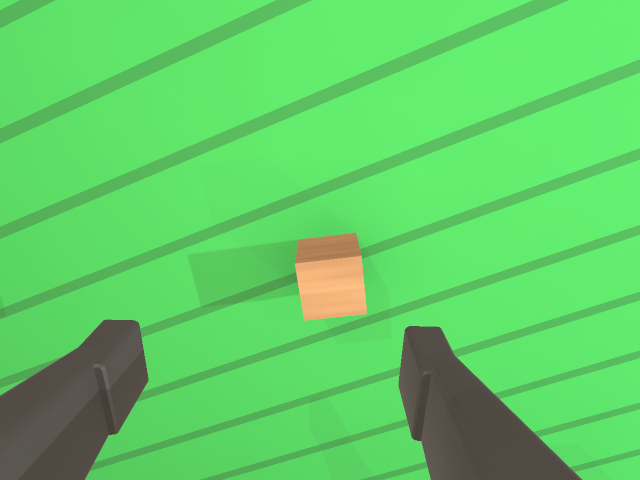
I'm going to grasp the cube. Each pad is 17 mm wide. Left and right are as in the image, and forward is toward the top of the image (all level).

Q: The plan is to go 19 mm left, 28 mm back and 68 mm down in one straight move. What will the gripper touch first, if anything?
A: The cube
